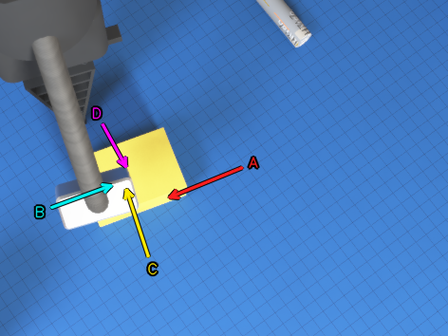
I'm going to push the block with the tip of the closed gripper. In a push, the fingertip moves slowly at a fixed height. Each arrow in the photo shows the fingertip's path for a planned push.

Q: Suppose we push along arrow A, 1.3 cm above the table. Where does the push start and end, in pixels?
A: From [241, 167] to [170, 197]

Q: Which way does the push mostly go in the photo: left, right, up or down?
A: left

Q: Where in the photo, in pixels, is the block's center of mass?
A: [131, 177]

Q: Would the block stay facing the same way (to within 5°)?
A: No
